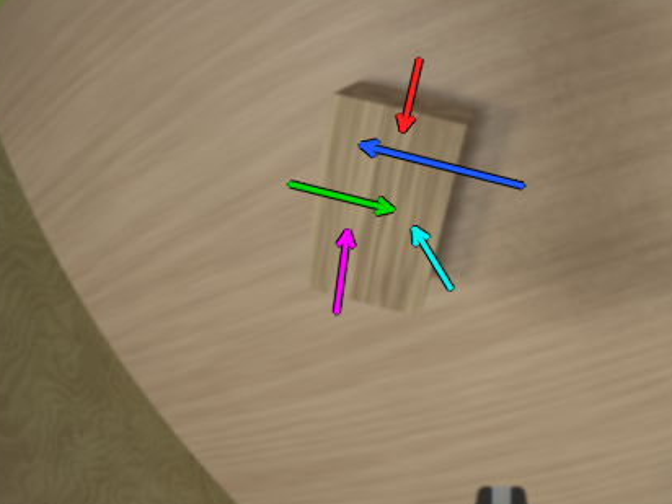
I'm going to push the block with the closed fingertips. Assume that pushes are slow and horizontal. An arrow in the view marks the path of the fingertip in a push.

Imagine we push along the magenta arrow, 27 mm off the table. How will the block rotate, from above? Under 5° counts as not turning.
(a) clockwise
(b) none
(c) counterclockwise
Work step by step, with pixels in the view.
The push goes from [336, 312] to [347, 231].
In the view, it goes mostly up.
The center of mass is at [387, 196].
The push's line passes left of the center of mass.
Pushing up, left of the center of mass, turns it clockwise.
Answer: a
